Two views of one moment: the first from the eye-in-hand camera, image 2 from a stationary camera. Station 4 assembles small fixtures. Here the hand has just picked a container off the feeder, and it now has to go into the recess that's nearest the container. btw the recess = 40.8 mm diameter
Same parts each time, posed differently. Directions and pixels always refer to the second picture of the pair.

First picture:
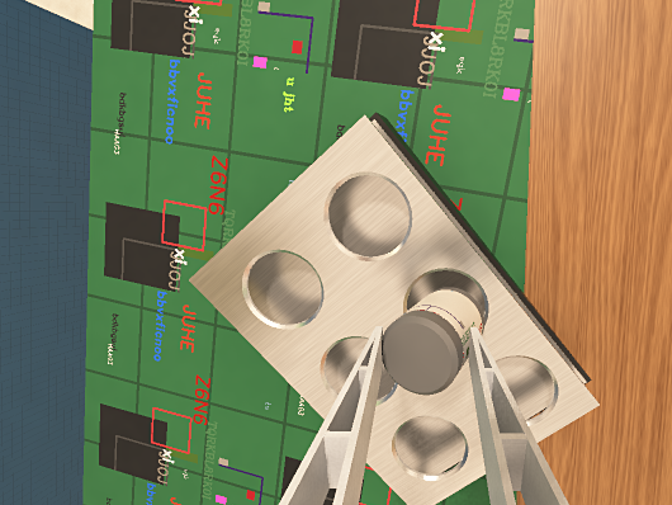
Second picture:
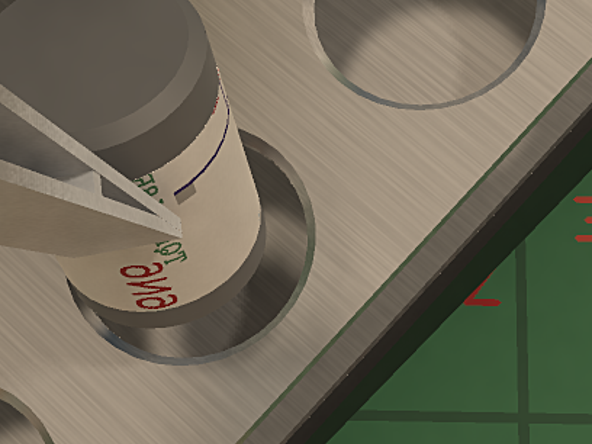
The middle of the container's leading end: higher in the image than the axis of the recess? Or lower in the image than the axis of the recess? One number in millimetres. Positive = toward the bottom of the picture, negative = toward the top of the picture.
4.0

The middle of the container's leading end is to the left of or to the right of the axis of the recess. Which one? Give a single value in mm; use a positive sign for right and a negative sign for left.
-0.9

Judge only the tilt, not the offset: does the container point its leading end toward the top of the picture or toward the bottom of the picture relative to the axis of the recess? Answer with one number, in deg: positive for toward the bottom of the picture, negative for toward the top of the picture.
17

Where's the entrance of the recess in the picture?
(189,240)

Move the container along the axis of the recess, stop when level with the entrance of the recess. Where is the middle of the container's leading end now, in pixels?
(182,263)

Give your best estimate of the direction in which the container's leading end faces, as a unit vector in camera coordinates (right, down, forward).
[0.06, 0.53, 0.85]

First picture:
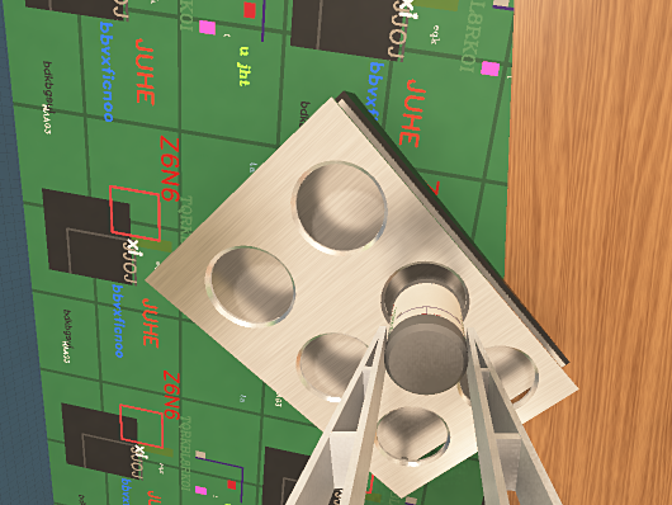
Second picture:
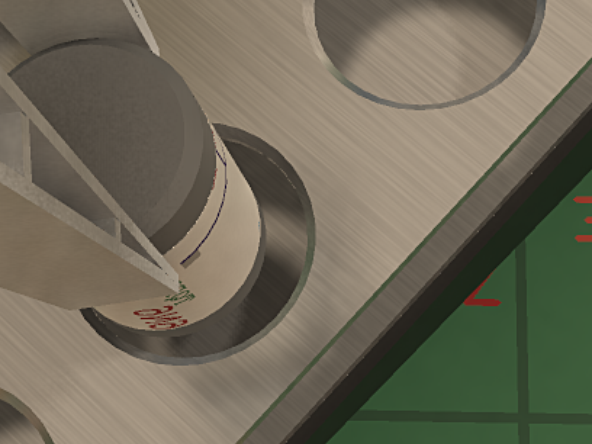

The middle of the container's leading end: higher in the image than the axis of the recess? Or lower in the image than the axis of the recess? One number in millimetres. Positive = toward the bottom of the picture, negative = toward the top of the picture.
1.2

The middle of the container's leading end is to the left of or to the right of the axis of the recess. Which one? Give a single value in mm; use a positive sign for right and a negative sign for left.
-2.5

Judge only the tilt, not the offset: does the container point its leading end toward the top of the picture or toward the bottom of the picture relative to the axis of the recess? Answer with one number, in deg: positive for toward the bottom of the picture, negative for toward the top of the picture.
0

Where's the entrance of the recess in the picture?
(189,240)

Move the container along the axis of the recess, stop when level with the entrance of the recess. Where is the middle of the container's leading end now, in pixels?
(174,247)

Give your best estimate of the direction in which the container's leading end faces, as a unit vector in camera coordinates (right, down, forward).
[0.06, 0.25, 0.97]

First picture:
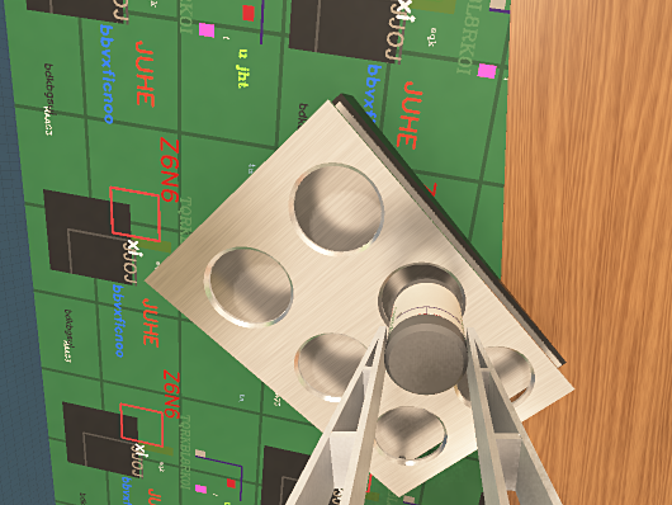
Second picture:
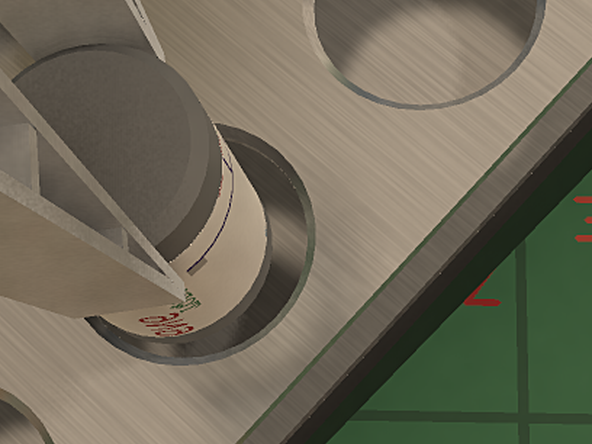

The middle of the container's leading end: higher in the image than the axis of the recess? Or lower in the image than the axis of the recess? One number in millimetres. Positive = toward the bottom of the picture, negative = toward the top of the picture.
2.6

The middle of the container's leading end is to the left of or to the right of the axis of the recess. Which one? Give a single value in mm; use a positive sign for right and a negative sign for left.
-1.1

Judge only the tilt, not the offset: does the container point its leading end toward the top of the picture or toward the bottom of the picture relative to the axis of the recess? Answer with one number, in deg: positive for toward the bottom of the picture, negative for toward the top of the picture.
0

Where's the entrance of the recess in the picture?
(189,240)

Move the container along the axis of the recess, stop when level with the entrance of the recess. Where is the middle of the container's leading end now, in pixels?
(181,255)

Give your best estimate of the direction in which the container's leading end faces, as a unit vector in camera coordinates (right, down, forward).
[0.06, 0.25, 0.97]
